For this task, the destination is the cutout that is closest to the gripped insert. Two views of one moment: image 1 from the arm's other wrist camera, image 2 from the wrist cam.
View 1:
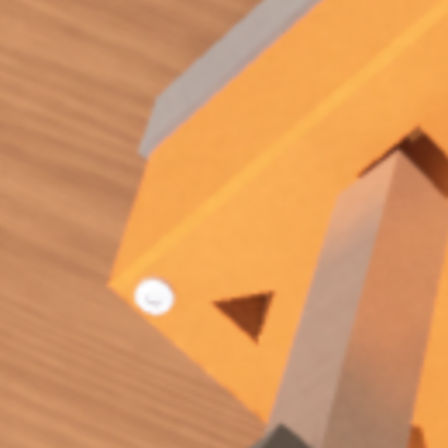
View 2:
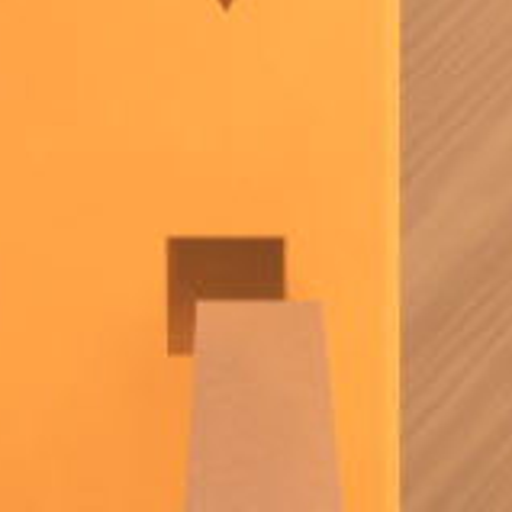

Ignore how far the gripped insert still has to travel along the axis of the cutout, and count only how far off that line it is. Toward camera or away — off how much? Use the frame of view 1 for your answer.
2.3 mm toward the camera.
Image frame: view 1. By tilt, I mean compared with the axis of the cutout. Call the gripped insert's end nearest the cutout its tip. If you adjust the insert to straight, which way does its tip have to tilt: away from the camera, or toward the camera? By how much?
Away from the camera, 5 degrees
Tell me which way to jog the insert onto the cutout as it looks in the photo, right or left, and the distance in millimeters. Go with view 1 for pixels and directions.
Right, 2.6 millimeters
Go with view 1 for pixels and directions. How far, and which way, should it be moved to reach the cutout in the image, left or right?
2.6 mm right
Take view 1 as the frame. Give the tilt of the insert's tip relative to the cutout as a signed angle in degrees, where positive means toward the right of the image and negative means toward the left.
+7°
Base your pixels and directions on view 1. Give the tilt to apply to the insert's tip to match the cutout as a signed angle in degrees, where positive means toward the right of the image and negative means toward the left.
-7°
